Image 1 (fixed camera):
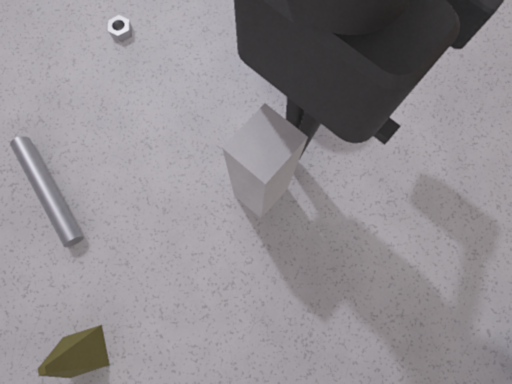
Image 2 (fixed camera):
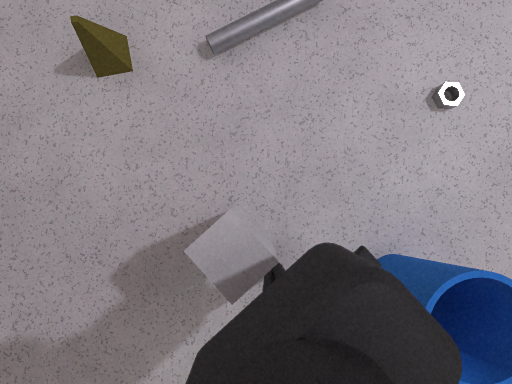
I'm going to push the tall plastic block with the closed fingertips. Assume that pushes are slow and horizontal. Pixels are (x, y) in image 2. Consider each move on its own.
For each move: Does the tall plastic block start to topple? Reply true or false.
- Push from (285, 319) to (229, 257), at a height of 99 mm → true
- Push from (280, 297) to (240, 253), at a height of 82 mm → true
